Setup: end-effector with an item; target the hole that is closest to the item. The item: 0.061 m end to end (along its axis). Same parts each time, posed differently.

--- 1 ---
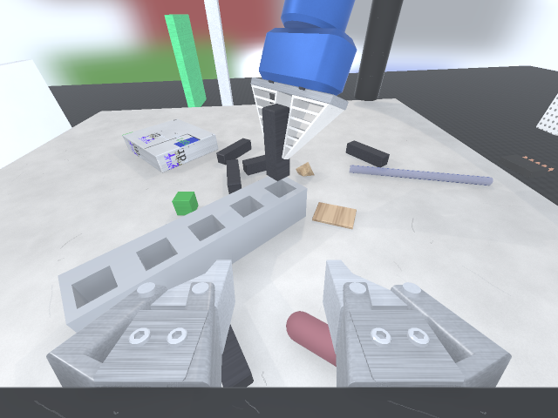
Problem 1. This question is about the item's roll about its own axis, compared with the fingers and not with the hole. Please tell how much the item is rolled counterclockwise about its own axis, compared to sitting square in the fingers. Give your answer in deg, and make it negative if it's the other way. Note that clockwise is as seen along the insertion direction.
0

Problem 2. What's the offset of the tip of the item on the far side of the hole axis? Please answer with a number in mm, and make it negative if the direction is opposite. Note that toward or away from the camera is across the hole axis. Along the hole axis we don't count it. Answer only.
2

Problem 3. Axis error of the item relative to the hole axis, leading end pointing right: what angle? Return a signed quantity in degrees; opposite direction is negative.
0

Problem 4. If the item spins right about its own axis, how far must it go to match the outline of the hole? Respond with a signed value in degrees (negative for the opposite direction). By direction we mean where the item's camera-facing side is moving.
0
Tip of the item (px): x=278, y=175
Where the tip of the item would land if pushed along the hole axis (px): x=278, y=187
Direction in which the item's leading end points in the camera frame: [0.03, 0.77, 0.63]

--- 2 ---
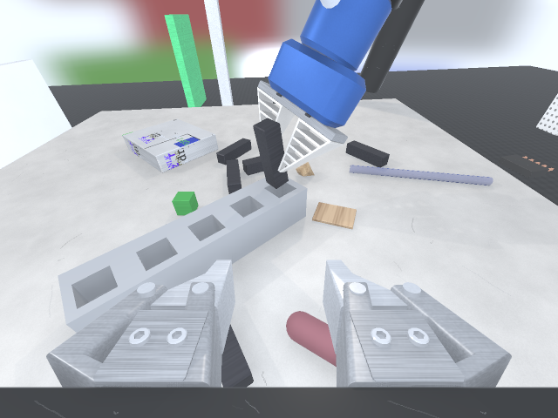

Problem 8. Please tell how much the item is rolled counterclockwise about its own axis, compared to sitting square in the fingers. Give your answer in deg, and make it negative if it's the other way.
3

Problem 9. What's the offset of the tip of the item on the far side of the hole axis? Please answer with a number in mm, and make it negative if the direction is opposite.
7

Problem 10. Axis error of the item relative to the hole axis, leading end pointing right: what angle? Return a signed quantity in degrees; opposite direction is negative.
7

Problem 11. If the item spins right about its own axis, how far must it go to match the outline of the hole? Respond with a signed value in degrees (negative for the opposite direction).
2
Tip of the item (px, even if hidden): x=277, y=182
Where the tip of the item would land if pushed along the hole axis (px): x=277, y=184
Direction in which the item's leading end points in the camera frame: [0.14, 0.67, 0.72]
